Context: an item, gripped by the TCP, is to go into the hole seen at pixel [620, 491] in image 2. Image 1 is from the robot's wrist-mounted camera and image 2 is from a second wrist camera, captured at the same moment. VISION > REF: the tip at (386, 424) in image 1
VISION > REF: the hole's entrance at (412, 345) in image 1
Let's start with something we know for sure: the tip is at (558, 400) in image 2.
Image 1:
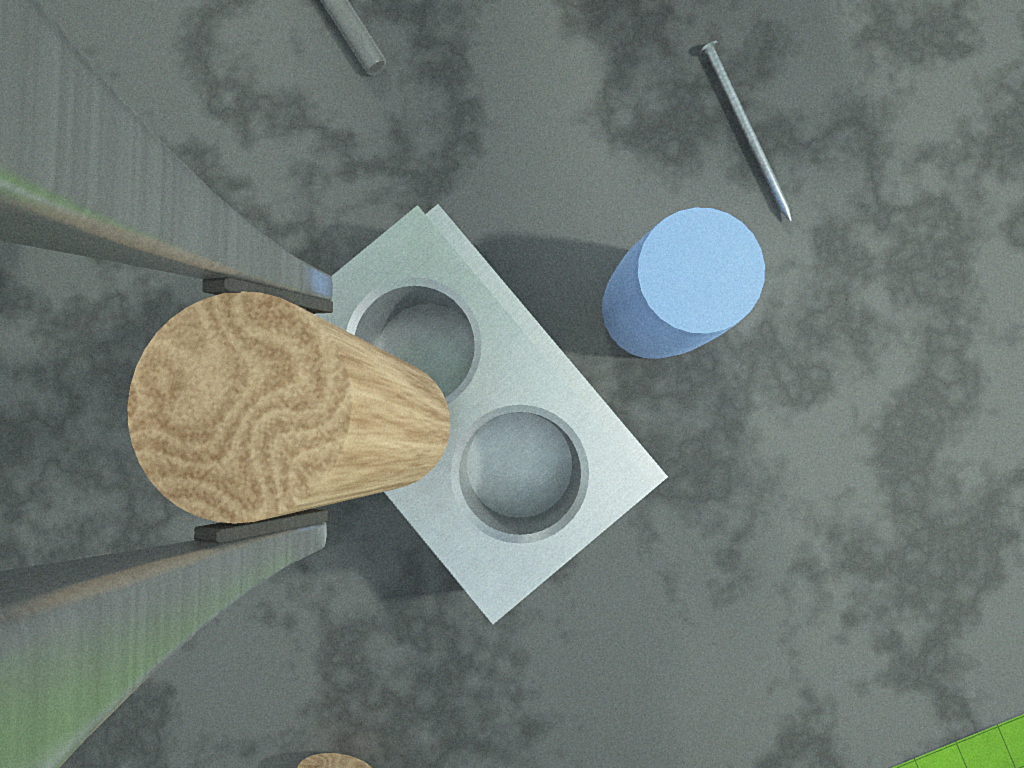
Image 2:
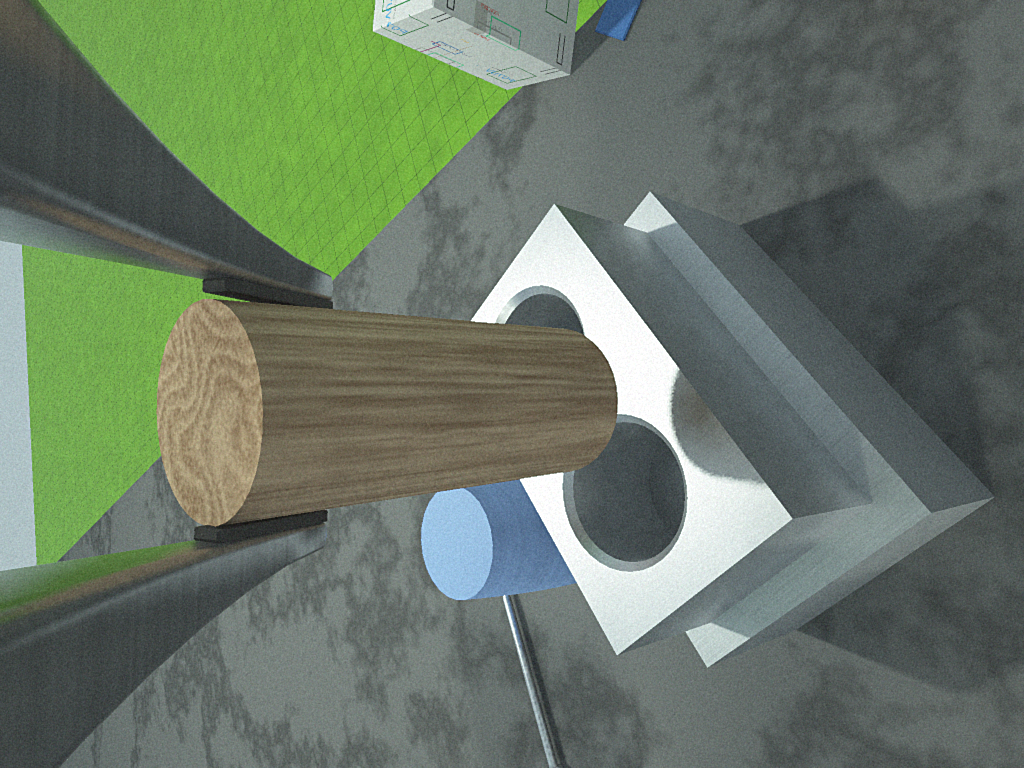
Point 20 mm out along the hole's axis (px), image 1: (401, 337)
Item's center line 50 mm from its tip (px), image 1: (311, 415)
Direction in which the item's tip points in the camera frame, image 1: [0.08, 0.09, 0.99]
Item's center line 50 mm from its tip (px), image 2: (368, 406)
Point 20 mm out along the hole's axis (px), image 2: (563, 497)
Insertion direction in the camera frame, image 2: [0.72, 0.04, 0.69]
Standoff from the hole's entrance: 24.8 mm
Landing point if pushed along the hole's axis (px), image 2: (628, 402)
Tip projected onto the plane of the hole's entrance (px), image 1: (402, 423)
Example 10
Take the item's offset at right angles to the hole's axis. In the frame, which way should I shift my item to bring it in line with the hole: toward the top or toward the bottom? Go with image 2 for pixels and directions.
bottom
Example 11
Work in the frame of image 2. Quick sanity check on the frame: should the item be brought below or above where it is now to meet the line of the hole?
Below
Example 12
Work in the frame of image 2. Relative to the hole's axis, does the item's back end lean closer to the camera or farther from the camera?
Closer
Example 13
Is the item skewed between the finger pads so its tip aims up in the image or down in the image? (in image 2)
Up
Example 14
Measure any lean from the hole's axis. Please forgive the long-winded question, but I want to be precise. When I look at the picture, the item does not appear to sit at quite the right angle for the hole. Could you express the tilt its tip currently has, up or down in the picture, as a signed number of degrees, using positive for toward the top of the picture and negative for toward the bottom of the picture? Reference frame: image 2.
+3°
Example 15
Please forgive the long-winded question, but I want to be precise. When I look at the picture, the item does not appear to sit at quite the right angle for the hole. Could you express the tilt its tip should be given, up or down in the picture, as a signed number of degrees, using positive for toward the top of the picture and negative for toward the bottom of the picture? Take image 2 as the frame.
-3°
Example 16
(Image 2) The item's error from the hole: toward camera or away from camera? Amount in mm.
Toward camera, 3.9 mm.
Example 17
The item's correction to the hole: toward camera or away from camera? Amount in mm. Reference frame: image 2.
Away from camera, 3.9 mm.
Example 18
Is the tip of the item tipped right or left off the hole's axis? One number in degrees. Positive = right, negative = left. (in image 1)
4
